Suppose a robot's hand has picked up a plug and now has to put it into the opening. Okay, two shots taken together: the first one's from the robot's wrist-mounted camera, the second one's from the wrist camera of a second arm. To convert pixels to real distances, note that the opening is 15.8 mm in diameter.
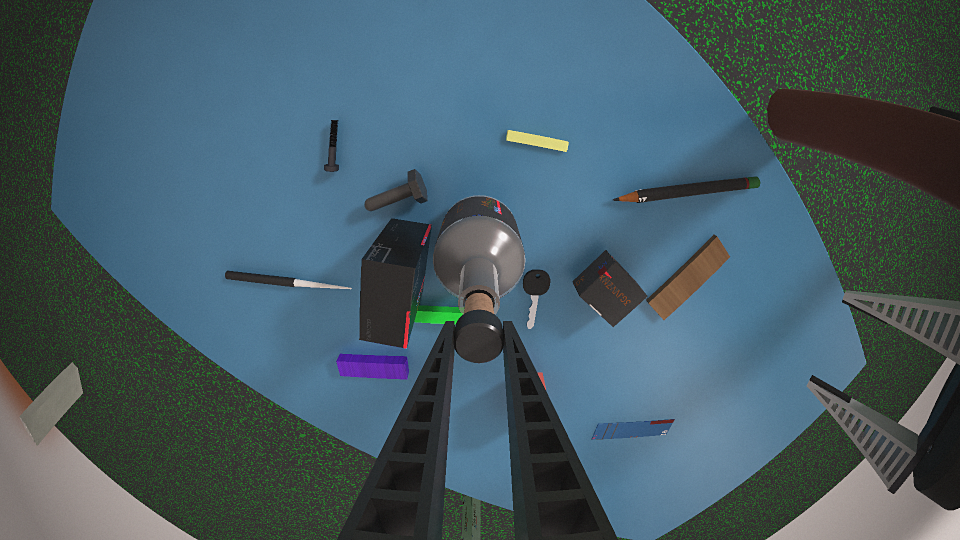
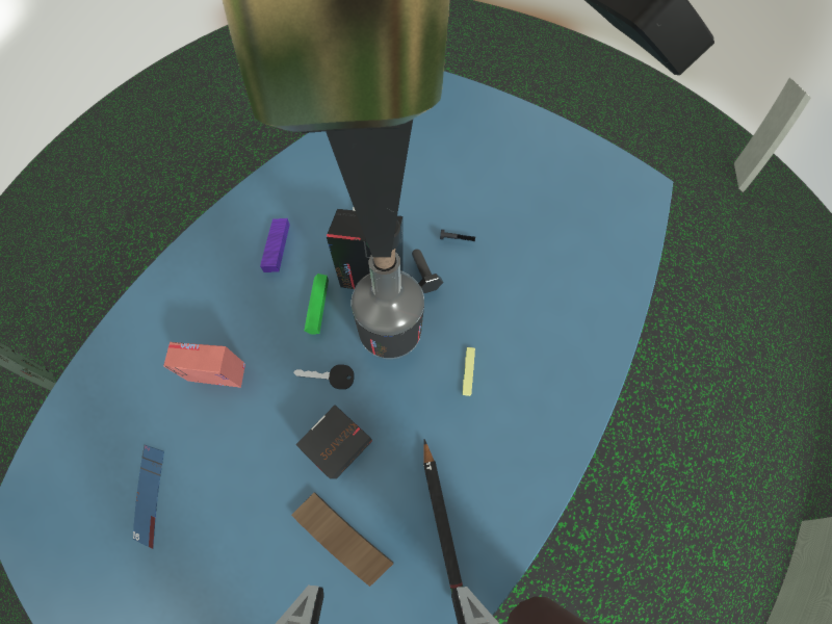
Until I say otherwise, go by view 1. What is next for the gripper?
It's lined up and straight, so push it straight in.
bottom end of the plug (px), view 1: (478, 304)
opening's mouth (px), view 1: (478, 303)
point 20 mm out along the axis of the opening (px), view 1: (478, 325)
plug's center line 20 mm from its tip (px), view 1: (478, 327)
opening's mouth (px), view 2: (384, 261)
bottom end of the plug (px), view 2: (384, 260)
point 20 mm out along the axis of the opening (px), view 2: (383, 242)
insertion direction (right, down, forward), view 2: [-0.02, 0.46, 0.89]
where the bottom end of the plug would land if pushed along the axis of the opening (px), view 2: (384, 261)
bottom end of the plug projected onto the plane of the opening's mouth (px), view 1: (478, 303)
